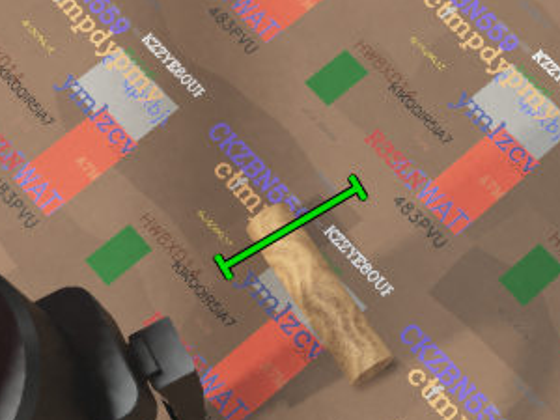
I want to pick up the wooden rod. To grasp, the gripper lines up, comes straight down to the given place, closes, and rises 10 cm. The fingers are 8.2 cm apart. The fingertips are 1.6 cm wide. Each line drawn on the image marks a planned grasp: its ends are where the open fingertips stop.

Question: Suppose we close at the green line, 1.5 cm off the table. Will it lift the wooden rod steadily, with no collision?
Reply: Yes.
